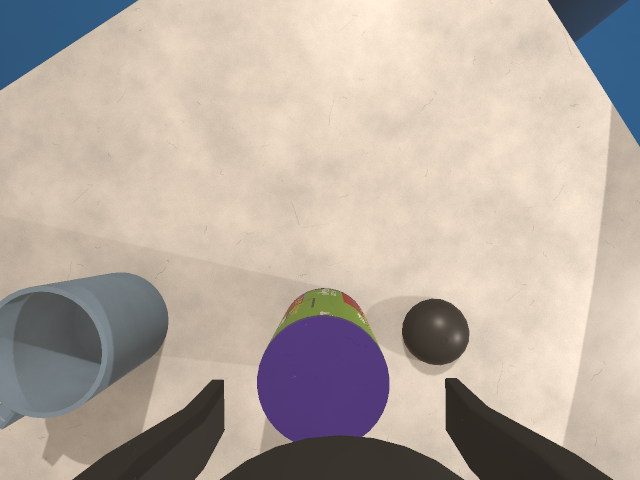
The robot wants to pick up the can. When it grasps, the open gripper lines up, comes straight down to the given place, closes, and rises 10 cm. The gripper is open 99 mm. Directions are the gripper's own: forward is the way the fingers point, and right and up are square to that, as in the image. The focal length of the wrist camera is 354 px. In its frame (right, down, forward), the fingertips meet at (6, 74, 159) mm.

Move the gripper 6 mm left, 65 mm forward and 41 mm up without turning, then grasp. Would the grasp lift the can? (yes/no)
no

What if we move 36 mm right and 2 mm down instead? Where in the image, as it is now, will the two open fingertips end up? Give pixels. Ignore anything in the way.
(303, 408) and (526, 407)

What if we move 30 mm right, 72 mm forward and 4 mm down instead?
(301, 358) and (454, 357)

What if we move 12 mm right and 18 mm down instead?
(251, 444) and (473, 443)

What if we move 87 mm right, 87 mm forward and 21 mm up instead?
(385, 314) and (530, 313)
